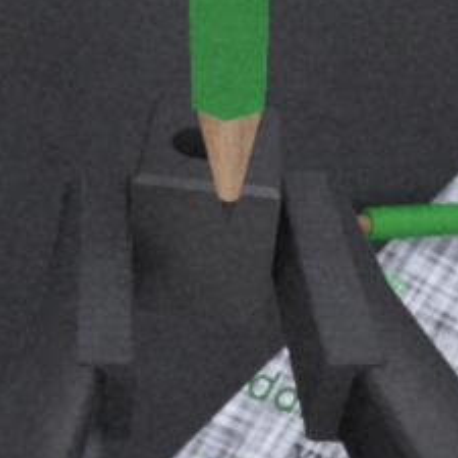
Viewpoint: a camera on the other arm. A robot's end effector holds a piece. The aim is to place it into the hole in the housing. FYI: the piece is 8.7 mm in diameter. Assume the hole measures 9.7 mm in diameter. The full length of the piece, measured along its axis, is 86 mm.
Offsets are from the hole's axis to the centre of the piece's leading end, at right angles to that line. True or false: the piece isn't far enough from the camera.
True

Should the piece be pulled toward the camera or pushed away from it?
pushed

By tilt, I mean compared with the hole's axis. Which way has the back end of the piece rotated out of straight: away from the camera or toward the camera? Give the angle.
Toward the camera, 8°

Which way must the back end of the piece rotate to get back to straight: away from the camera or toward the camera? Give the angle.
Away from the camera, 8°

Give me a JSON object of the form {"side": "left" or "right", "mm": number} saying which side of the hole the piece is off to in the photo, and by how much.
{"side": "right", "mm": 4.2}

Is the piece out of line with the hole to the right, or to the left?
right

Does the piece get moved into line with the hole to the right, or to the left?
left

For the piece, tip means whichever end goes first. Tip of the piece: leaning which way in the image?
Right

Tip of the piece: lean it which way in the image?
Left

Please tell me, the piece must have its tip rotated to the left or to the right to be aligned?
To the left.
